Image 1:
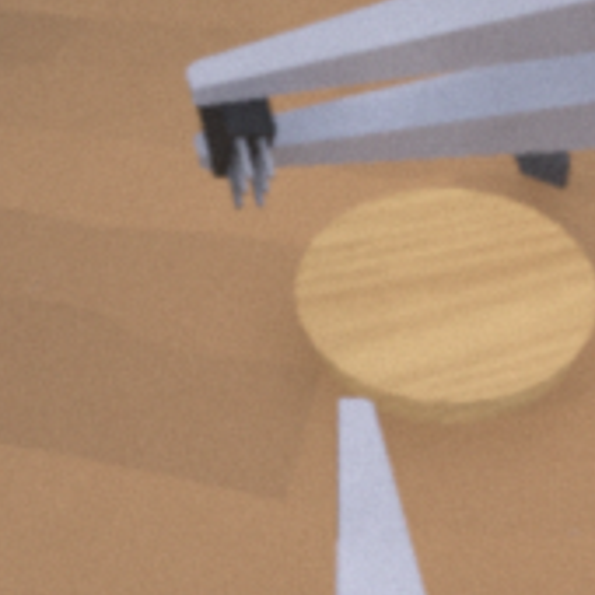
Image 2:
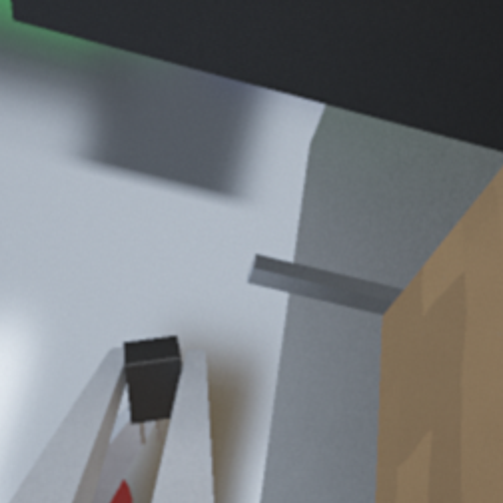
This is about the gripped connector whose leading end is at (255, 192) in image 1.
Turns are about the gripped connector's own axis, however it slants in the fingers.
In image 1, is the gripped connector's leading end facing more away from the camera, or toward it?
Toward
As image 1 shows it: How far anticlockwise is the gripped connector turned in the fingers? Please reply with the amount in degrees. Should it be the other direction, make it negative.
-14
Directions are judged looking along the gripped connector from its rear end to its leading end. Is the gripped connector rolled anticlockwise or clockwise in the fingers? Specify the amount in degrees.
14 degrees anticlockwise
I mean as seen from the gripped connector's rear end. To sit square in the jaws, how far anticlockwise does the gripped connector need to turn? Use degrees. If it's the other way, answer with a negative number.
-14
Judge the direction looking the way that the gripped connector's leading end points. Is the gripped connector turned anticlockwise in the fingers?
Yes
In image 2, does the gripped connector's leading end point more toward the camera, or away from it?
Away
